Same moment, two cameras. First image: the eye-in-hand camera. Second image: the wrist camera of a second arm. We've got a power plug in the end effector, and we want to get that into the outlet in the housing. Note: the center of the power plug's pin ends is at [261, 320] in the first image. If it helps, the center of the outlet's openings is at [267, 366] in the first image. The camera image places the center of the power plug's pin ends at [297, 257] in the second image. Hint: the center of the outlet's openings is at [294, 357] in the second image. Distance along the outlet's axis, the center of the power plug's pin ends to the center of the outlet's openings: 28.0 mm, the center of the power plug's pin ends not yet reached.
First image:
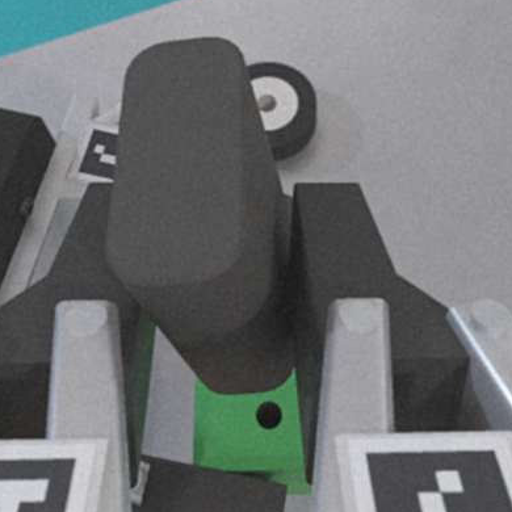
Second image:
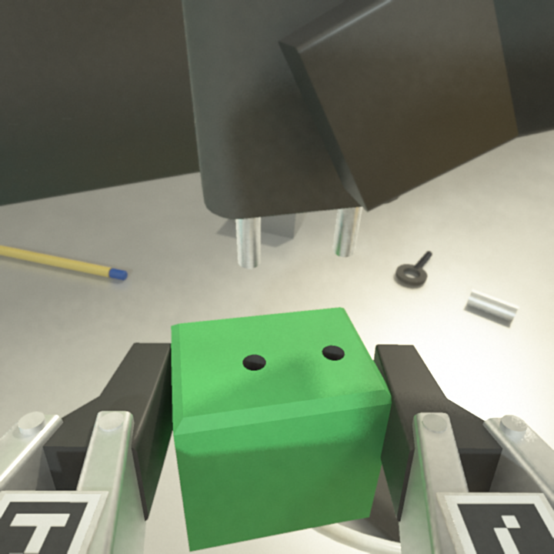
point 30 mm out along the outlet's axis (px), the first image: [271, 324]
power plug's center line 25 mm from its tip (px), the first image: [235, 265]
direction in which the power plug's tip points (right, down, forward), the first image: [0.15, 0.60, 0.79]
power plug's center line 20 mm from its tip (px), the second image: [302, 166]
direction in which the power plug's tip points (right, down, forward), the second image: [-0.02, 0.73, 0.68]
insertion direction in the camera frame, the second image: [-0.03, 0.84, 0.54]
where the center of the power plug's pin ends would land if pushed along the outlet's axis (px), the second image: [290, 363]
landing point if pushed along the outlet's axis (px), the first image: [259, 360]

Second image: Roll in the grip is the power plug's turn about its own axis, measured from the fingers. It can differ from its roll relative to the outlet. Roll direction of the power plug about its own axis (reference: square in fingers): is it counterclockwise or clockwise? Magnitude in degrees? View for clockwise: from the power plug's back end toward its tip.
0°

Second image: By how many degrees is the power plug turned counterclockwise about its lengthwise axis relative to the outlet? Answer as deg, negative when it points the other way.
0

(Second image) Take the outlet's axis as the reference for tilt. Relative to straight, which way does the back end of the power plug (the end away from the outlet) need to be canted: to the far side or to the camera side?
Far side

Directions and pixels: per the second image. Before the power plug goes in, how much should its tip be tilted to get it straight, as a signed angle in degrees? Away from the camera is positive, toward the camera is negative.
-10°

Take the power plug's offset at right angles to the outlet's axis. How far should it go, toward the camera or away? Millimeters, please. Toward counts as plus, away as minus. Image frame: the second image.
-2.0 mm

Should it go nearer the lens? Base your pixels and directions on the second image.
No

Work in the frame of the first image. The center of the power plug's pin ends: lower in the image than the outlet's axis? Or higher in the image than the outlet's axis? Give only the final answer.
higher

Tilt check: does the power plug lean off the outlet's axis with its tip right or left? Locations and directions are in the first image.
right

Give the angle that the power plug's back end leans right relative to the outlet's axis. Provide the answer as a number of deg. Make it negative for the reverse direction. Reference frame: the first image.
-10
